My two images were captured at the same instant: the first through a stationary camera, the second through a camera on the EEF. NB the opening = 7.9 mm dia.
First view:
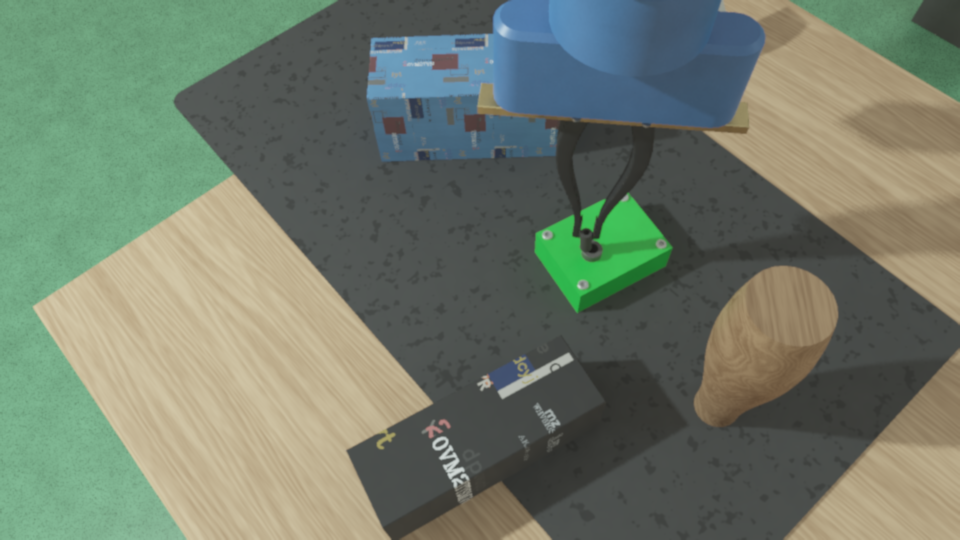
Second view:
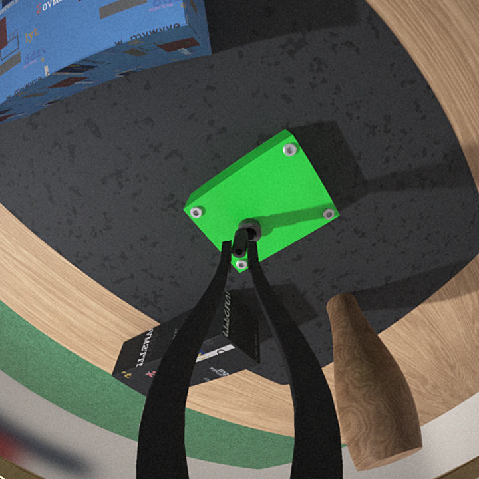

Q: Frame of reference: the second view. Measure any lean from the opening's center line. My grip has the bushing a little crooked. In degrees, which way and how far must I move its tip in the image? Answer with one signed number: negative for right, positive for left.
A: 4°
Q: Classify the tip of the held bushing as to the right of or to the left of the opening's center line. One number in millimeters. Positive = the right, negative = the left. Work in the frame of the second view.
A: -4.6
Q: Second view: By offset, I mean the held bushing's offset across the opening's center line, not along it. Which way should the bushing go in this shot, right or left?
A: It should go right.
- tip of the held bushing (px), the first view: (585, 247)
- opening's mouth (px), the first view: (592, 248)
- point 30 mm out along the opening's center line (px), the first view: (597, 223)
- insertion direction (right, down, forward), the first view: [0.03, 0.49, 0.87]
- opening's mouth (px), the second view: (249, 234)
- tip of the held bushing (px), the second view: (241, 234)
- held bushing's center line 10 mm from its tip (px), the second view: (240, 243)
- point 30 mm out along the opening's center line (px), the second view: (250, 266)
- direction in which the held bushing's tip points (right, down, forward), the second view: [0.08, -0.51, 0.86]
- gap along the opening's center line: 0.6 mm
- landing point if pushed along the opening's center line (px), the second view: (241, 233)
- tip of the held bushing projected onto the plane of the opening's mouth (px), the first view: (585, 247)
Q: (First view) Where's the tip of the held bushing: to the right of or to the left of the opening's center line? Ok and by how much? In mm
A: left, 4.6 mm
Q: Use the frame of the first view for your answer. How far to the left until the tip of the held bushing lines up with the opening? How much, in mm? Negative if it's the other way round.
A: -4.6
